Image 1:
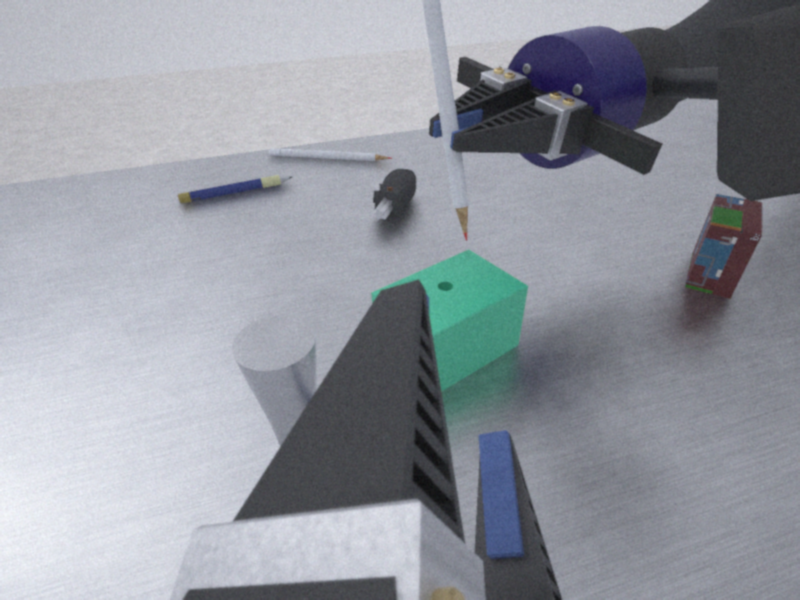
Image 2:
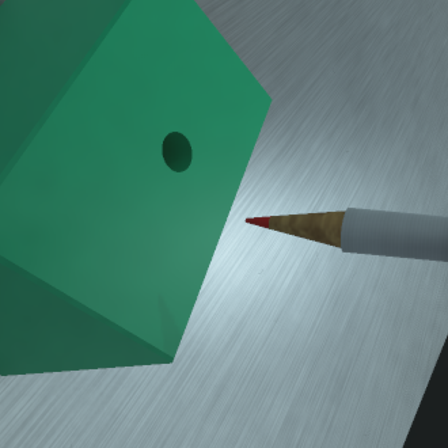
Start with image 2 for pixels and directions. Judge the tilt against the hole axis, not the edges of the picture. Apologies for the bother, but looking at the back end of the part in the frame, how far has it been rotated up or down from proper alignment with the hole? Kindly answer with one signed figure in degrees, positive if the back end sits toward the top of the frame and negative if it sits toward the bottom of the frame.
-14°

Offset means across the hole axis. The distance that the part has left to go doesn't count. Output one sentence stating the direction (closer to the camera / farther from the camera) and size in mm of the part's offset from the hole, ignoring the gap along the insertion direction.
The part is 8.0 mm closer to the camera.

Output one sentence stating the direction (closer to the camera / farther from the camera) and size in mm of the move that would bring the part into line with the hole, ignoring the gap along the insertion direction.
Move it 8.0 mm farther from the camera.

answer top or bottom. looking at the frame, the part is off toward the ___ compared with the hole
bottom

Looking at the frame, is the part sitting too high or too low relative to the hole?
Too low

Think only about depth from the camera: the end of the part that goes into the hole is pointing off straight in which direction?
Toward the camera
